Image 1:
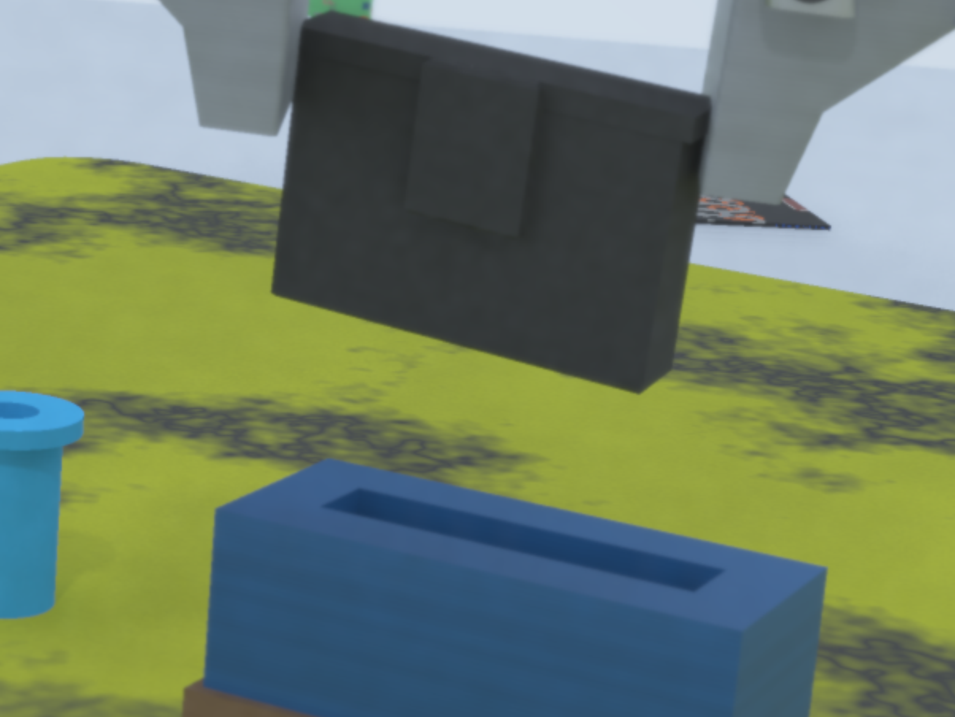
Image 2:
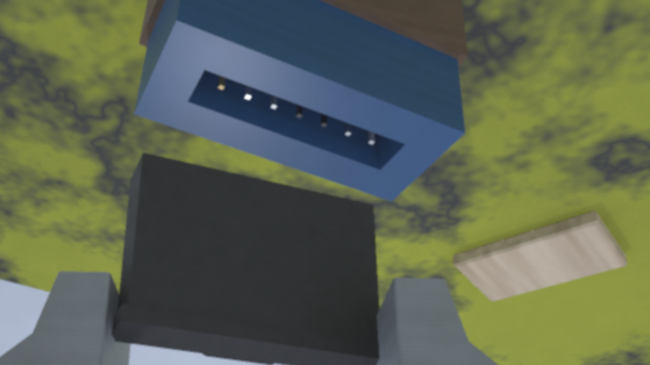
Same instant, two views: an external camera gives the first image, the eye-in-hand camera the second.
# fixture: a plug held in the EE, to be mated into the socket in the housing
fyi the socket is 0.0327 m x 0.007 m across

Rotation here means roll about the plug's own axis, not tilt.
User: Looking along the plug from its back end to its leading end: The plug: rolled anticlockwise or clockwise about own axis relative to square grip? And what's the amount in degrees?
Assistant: clockwise, 21°

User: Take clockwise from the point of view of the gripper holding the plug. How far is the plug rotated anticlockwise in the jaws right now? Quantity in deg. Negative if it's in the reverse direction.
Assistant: -21

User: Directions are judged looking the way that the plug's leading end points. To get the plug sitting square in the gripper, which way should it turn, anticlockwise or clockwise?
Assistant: anticlockwise
